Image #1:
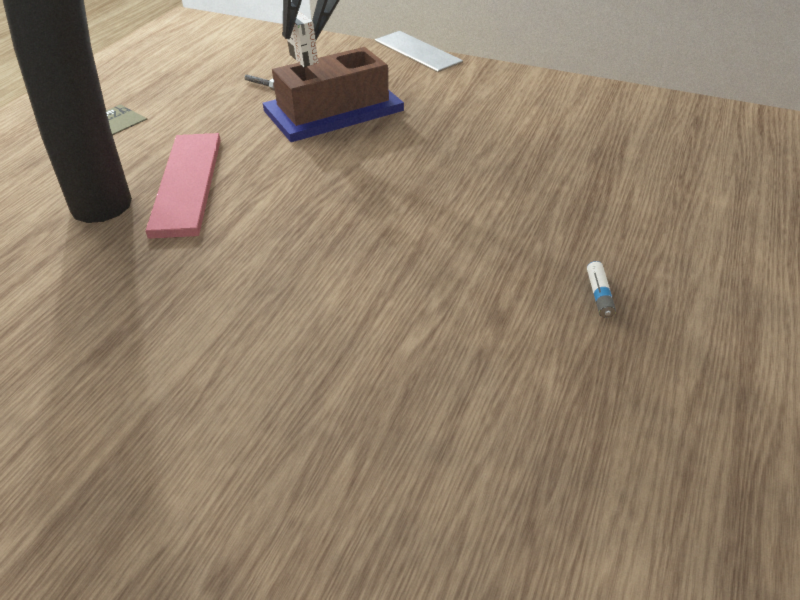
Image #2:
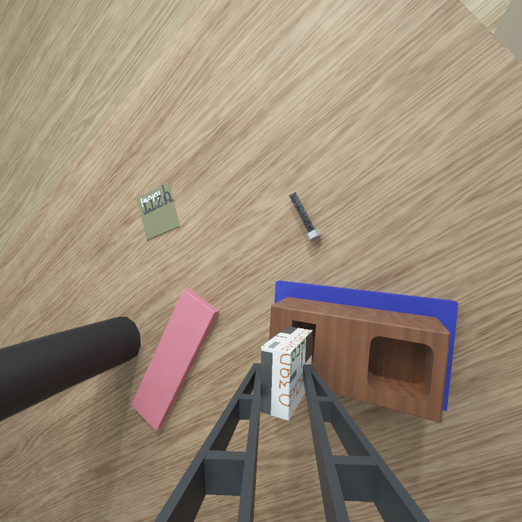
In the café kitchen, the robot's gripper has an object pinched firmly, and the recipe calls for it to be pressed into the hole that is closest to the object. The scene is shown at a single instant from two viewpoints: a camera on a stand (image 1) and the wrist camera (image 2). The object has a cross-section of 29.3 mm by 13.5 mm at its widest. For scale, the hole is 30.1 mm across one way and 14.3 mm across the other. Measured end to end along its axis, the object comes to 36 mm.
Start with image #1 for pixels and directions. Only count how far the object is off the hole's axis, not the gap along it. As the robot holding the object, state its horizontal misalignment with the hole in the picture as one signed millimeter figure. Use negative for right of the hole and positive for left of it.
-1.5 mm

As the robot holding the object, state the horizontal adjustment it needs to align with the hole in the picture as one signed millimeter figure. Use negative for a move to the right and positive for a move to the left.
+1.5 mm

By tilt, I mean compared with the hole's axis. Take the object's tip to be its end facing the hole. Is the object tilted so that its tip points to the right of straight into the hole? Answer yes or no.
yes

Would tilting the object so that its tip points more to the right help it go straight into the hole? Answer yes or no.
no

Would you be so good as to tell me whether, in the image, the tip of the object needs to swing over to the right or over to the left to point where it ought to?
It needs to swing 2° over to the left.

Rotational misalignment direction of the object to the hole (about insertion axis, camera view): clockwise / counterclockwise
counterclockwise

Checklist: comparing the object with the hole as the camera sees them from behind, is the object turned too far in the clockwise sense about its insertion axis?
No

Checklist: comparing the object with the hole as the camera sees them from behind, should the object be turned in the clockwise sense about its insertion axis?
Yes
